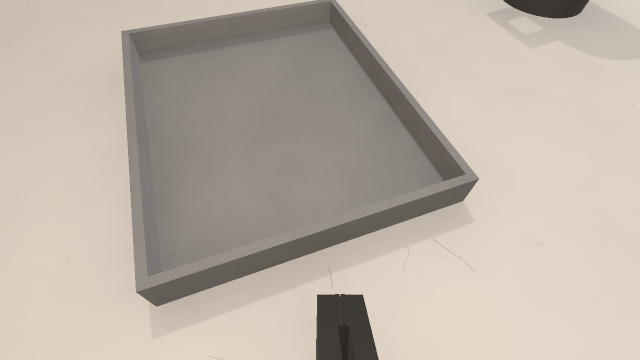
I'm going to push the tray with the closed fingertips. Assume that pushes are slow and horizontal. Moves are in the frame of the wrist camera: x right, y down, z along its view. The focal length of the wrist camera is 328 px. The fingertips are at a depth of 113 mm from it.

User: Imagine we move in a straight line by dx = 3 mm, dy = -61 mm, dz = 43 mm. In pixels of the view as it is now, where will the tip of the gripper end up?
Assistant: (338, 153)

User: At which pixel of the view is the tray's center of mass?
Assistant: (272, 112)

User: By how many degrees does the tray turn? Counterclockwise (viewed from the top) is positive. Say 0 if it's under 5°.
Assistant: 11

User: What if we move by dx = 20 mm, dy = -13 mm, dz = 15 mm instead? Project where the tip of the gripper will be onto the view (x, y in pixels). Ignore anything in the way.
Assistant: (387, 269)
